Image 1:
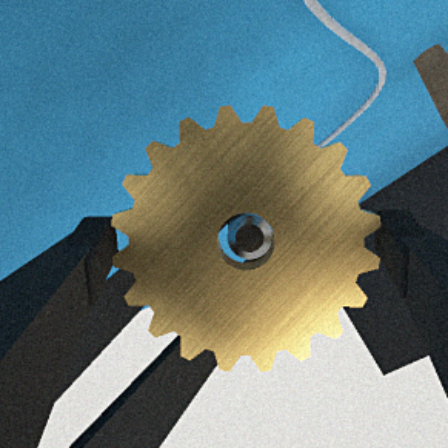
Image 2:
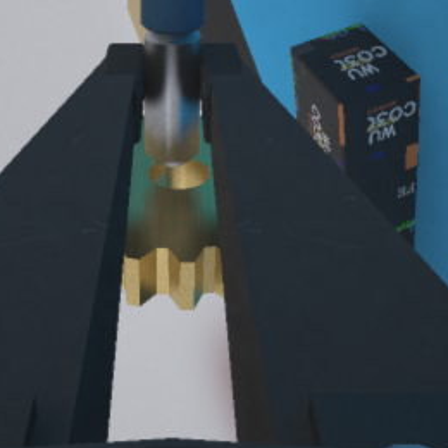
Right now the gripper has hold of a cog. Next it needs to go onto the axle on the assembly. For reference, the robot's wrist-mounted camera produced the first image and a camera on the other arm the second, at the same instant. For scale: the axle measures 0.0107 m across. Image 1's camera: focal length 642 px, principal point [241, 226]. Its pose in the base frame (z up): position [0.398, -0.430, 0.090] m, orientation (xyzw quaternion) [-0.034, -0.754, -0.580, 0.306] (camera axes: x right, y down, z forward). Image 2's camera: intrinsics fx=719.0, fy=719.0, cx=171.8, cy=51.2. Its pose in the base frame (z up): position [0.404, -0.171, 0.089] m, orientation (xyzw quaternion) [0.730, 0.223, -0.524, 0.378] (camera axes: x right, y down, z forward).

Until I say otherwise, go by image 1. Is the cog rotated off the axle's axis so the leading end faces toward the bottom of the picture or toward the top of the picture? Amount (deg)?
0.0 deg

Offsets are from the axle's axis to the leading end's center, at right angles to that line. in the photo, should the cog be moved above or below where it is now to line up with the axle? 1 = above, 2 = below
2

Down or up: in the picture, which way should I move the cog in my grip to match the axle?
down
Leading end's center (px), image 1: [245, 235]
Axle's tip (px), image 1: [249, 238]
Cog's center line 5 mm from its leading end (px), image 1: [245, 238]
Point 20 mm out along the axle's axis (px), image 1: [250, 251]
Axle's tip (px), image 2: [172, 158]
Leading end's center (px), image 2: [178, 172]
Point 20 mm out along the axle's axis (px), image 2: [172, 243]
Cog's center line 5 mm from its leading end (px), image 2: [178, 194]
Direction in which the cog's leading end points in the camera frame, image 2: [0.00, -0.94, -0.35]
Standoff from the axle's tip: 3.2 mm
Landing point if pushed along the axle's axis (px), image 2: [179, 158]
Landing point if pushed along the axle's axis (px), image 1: [245, 234]
